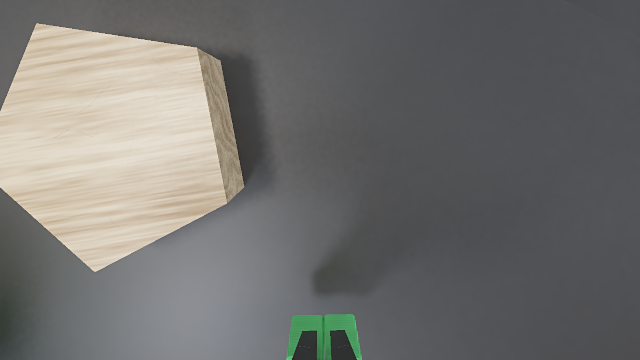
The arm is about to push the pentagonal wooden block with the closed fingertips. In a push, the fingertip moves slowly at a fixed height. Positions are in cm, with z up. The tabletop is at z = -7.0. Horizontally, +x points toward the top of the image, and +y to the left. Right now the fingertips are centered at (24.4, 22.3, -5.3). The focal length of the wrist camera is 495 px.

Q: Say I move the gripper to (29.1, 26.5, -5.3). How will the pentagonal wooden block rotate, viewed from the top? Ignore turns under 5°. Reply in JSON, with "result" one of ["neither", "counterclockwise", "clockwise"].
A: {"result": "counterclockwise"}
